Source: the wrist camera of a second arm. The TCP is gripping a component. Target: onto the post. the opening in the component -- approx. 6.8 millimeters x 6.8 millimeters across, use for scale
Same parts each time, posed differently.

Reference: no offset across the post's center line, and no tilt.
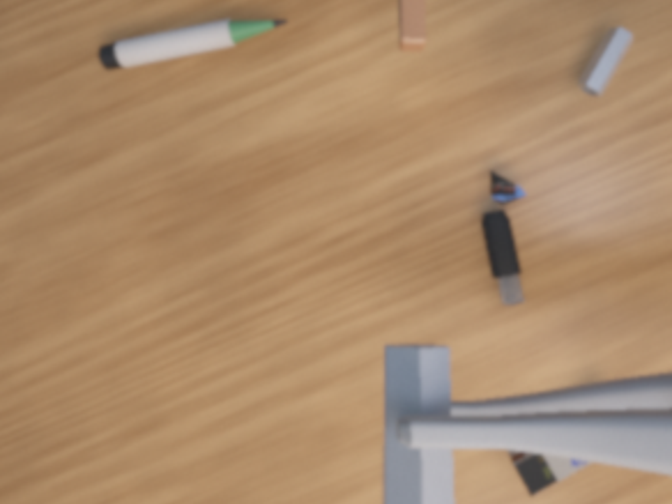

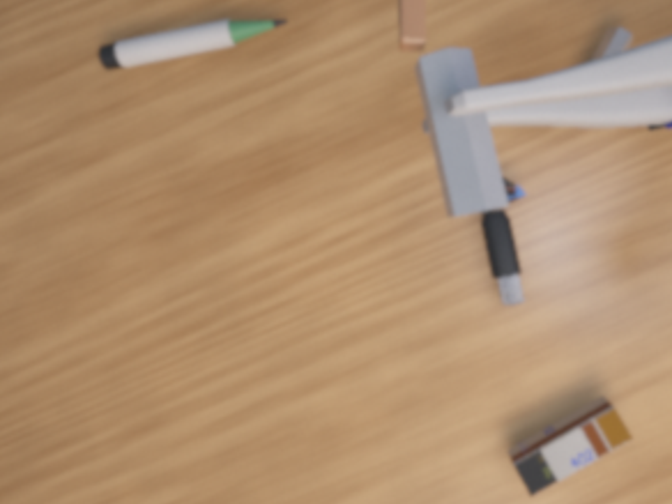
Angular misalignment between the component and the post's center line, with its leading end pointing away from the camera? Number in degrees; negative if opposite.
-9
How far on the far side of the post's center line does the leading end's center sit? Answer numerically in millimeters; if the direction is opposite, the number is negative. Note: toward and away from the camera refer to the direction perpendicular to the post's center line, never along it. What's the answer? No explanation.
0.9
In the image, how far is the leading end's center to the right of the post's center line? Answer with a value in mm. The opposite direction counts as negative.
7.2
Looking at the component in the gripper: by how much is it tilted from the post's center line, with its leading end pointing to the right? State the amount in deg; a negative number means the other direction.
-11
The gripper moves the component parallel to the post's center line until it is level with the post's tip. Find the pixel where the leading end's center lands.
(441, 47)

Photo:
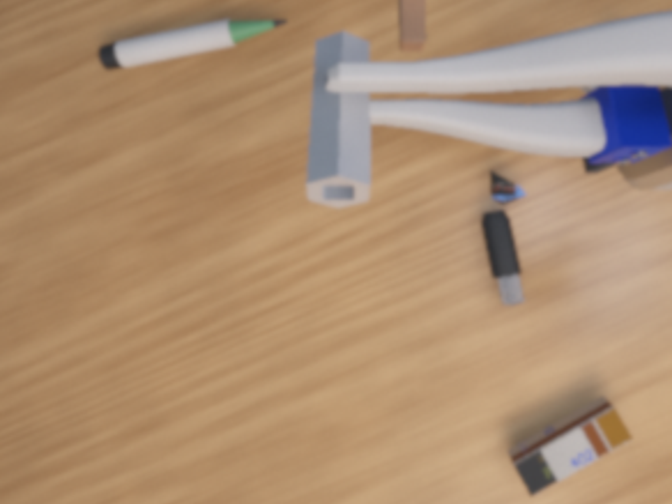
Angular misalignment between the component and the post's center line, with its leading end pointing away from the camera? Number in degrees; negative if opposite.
14
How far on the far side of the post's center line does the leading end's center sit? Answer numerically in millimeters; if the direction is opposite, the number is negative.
-1.5
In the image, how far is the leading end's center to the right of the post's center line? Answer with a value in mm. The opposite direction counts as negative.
-17.2
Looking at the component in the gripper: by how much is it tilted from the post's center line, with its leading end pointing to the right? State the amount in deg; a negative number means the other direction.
-1
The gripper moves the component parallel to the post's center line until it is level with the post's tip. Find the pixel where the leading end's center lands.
(342, 43)

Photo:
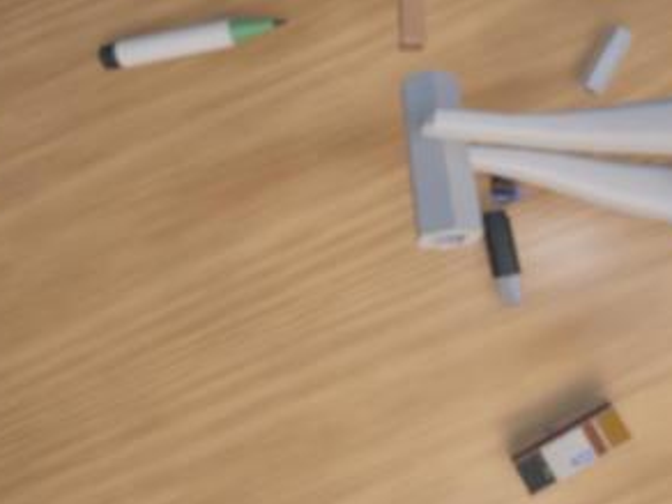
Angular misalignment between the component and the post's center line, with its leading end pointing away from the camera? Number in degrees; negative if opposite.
8
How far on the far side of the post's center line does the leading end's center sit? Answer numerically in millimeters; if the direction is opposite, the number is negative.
0.4
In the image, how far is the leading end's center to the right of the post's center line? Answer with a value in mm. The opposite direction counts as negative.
3.6
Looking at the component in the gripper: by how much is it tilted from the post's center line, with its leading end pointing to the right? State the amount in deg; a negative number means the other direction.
-6
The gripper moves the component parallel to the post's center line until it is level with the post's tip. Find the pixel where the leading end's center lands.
(426, 47)

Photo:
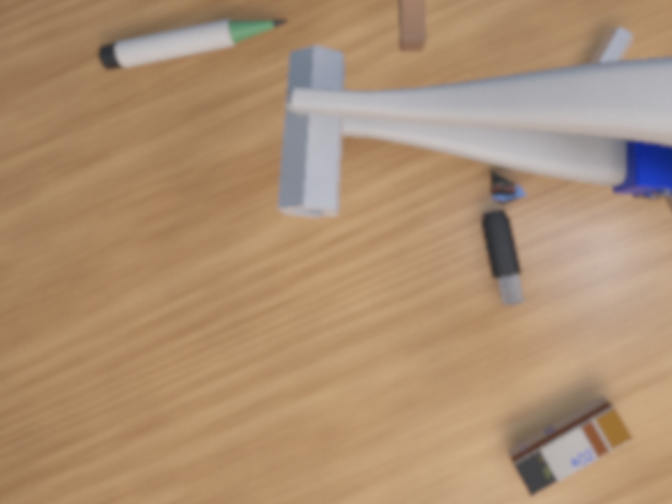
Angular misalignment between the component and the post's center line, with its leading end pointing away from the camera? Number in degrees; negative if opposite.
-1
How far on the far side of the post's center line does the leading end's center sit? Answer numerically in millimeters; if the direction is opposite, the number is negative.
2.0
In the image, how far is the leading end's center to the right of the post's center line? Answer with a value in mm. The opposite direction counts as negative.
-23.4
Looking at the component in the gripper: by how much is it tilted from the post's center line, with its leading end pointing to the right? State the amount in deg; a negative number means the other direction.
1
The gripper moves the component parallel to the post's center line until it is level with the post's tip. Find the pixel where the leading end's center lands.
(318, 48)

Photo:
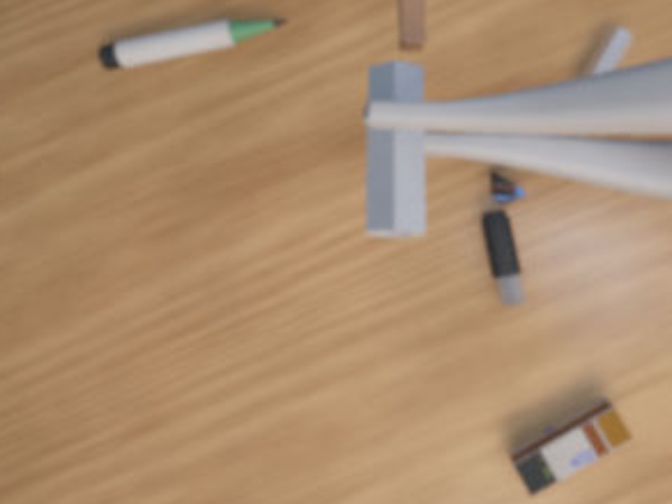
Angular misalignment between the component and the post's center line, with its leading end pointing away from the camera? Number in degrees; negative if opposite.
-1
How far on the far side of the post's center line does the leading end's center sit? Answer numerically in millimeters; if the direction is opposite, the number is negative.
-2.0
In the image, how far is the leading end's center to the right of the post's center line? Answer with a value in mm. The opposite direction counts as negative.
-4.1
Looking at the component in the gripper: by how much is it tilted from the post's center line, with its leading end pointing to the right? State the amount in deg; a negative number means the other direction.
0
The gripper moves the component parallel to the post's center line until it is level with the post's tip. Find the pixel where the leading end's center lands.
(395, 43)

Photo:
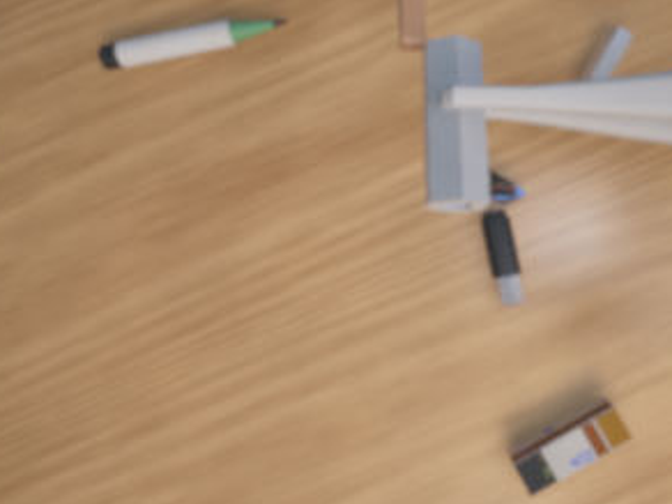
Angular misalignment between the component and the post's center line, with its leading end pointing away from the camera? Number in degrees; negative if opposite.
0
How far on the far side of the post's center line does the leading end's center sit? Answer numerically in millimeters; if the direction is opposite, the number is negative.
-2.1
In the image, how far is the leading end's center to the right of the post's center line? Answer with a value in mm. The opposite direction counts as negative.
9.5
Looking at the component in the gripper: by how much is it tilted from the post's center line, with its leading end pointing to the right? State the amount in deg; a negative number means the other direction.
0
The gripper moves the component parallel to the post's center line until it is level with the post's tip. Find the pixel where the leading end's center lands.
(450, 41)

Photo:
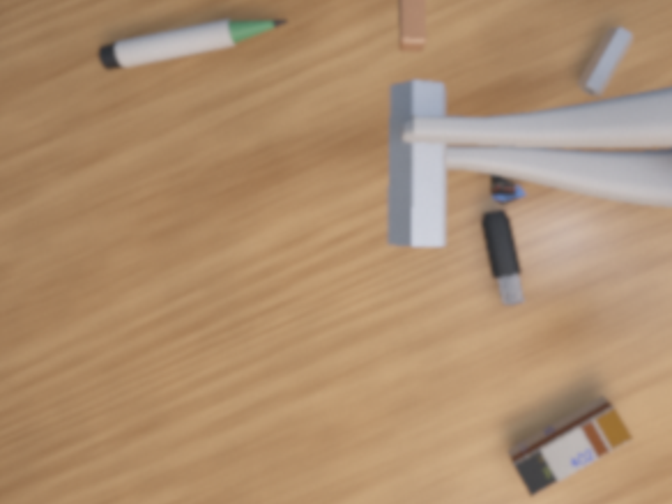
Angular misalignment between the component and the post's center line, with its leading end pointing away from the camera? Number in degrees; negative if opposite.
-8
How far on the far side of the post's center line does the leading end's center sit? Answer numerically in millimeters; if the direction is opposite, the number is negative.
3.4
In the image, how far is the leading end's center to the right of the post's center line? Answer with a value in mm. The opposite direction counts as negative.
1.4
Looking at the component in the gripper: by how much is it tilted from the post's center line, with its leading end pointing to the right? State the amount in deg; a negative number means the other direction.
1
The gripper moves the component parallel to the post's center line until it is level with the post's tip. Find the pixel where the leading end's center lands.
(417, 53)
